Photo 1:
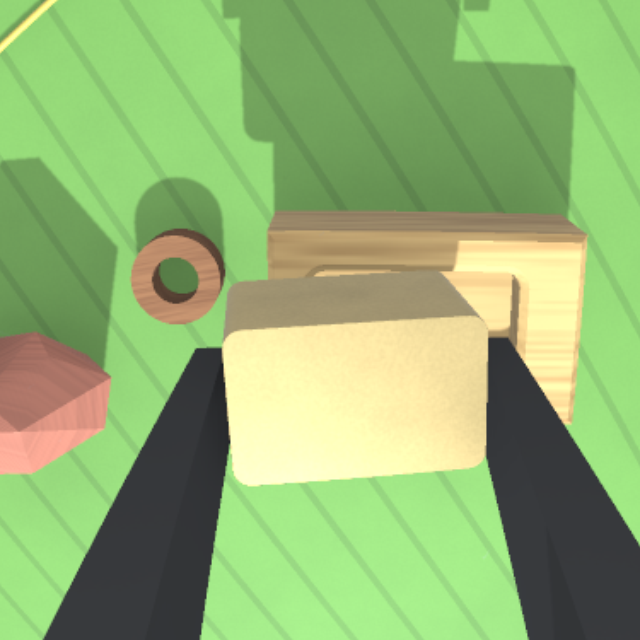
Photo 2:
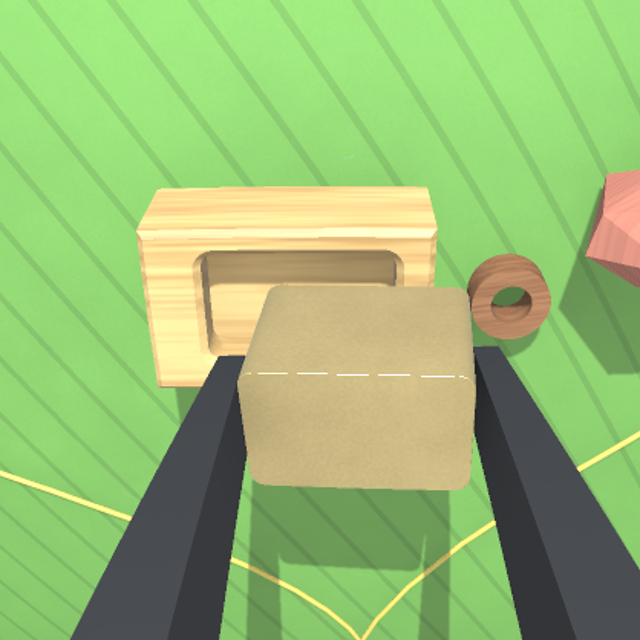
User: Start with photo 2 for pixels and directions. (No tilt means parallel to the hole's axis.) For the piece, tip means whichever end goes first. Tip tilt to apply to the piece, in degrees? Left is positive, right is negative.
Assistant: +5°

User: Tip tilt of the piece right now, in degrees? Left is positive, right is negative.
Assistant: -5°

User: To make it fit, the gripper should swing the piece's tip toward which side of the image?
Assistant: Left

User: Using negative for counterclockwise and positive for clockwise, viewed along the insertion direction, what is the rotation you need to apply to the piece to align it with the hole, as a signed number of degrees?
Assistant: +2°

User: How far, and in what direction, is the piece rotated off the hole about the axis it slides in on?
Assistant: 2 degrees counterclockwise

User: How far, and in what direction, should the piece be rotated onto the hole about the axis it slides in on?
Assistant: 2 degrees clockwise

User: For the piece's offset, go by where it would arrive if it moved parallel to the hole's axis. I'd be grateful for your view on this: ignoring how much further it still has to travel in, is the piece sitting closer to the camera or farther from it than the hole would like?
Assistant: farther

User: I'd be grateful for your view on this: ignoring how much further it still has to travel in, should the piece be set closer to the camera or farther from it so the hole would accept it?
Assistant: closer

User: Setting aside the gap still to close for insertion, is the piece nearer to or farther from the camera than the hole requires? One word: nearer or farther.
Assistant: farther

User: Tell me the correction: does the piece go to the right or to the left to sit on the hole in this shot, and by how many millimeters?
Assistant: To the left, 17.8 millimeters
